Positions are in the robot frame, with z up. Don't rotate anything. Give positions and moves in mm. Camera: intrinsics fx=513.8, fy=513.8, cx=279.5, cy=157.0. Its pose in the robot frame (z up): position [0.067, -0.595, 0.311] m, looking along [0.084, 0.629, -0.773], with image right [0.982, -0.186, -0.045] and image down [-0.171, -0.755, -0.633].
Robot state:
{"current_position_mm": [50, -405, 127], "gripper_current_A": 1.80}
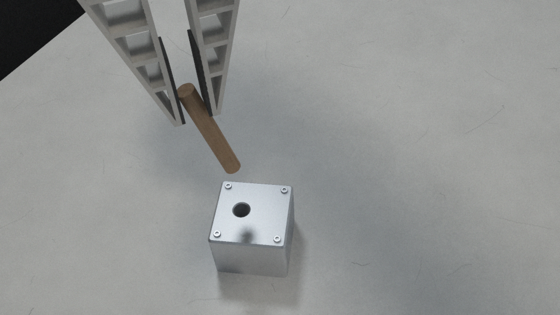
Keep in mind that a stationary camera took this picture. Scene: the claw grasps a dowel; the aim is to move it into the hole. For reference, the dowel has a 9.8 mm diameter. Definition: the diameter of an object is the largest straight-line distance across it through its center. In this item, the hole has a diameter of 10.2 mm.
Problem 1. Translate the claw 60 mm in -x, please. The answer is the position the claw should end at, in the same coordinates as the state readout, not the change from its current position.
[-10, -405, 127]
